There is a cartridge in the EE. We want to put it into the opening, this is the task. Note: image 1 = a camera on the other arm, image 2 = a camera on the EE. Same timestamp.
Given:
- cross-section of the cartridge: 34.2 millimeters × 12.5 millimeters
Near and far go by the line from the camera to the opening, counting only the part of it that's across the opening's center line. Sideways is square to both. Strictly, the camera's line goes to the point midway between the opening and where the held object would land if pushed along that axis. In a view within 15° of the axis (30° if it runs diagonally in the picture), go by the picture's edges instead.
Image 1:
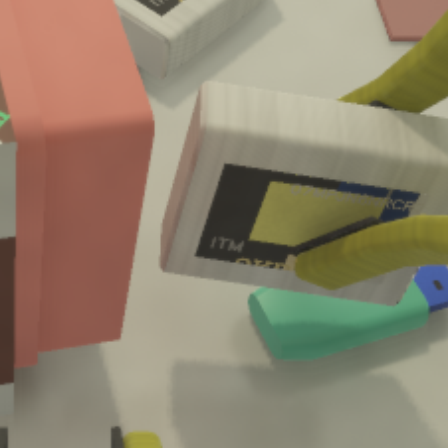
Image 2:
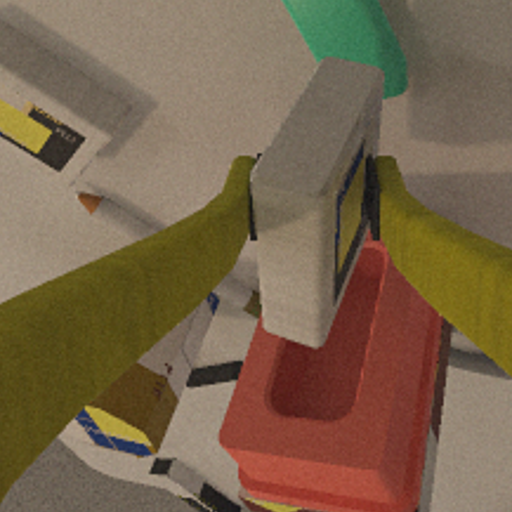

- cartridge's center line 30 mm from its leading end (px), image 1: (357, 207)

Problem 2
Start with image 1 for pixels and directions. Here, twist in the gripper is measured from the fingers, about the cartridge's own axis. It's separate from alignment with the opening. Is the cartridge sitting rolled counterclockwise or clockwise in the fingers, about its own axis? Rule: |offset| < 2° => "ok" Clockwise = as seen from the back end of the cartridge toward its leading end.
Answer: clockwise

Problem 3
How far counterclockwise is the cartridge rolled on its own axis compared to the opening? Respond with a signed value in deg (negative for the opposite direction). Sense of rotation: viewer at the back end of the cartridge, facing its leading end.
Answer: -5

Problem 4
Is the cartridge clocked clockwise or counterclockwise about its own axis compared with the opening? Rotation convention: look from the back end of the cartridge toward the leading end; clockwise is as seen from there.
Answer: clockwise
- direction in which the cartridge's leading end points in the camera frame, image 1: [-0.99, -0.15, -0.04]
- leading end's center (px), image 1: (179, 180)
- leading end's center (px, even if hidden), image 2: (321, 270)
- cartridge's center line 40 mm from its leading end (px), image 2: (323, 126)

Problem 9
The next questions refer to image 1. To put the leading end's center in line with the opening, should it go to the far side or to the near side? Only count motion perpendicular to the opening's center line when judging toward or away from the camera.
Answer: near side

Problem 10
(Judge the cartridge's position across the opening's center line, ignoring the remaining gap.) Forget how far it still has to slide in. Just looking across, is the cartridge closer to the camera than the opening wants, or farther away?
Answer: farther away
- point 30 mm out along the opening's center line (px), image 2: (281, 233)

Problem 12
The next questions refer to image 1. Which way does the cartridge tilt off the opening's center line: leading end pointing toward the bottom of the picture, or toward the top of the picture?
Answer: up
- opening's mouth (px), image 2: (329, 321)
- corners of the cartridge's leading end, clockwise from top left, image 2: (324, 206), (370, 220), (319, 347), (265, 329)
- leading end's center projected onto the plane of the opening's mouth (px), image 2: (338, 303)

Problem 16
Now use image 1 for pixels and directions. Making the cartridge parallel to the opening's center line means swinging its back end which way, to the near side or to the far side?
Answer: far side

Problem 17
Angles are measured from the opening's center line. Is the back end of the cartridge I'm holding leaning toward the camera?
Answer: Yes.

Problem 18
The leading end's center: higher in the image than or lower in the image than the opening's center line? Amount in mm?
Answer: lower, 3.6 mm
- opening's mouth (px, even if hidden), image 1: (109, 167)
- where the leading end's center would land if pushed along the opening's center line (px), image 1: (108, 190)
